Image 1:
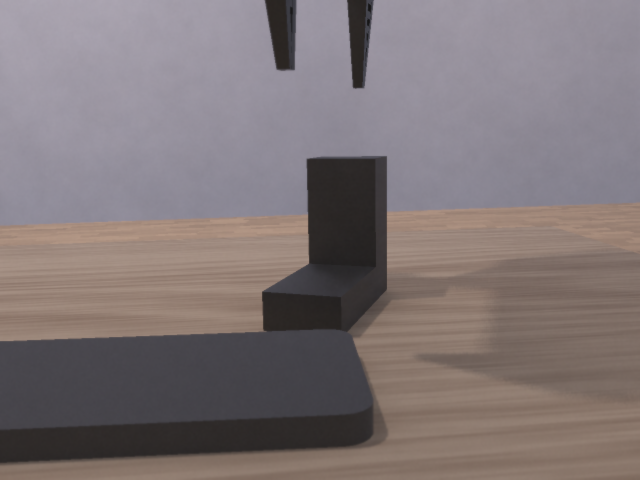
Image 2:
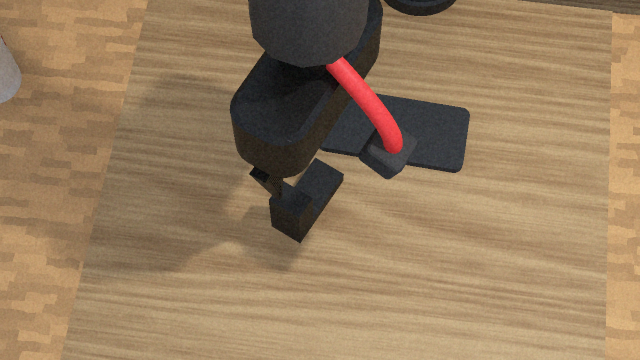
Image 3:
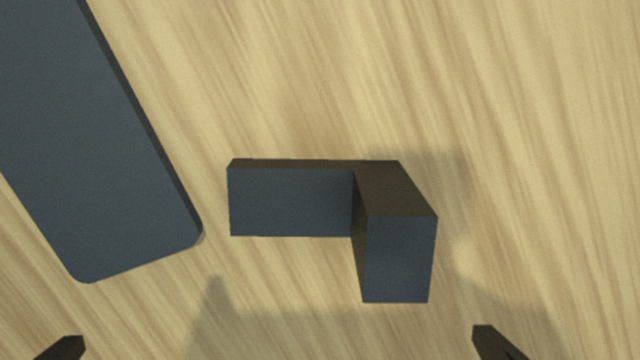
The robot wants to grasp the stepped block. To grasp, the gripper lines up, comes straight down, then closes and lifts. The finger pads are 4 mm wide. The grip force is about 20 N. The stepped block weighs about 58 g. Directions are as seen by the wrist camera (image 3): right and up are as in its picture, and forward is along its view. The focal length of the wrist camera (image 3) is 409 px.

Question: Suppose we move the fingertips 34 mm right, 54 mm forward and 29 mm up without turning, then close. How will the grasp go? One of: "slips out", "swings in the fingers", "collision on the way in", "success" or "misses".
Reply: success

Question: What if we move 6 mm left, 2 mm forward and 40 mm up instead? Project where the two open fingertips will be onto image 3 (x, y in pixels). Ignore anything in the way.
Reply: [63, 176] and [445, 167]

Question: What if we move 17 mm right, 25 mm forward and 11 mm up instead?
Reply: [188, 274] and [496, 266]

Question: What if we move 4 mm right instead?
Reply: [101, 342] and [488, 332]

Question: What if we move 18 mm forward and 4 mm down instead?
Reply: [121, 332] and [448, 323]

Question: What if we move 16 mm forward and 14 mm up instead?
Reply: [118, 270] and [450, 262]
